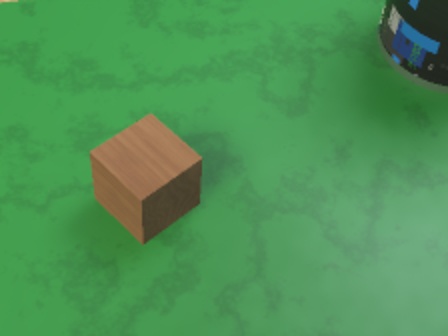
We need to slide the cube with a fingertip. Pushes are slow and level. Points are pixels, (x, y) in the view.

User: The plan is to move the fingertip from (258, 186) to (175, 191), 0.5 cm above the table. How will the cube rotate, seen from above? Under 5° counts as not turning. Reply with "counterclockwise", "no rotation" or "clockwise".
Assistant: clockwise
